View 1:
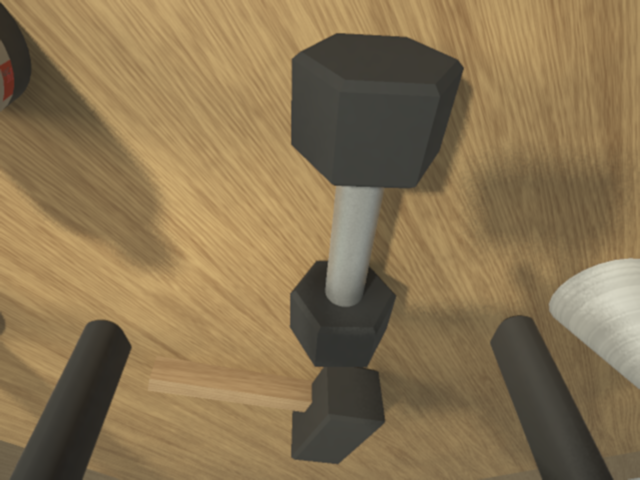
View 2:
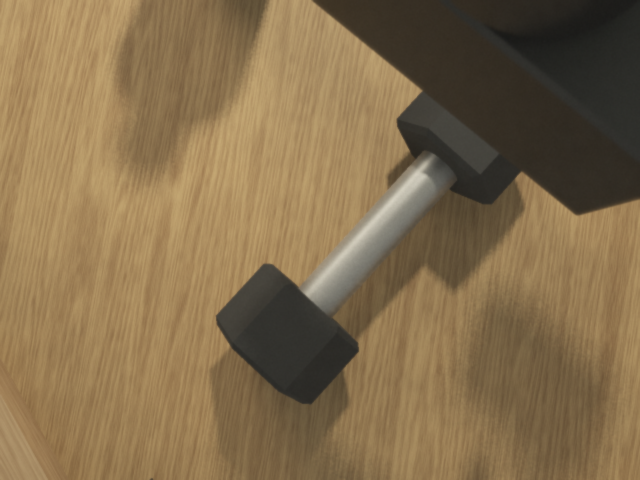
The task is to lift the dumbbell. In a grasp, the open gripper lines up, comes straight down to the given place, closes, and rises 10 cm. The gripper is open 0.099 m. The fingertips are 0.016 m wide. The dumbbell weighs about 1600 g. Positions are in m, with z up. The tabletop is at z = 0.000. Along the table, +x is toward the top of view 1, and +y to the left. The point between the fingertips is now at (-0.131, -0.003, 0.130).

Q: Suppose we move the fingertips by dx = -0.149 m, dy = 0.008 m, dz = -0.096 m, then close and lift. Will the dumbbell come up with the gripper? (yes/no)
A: no
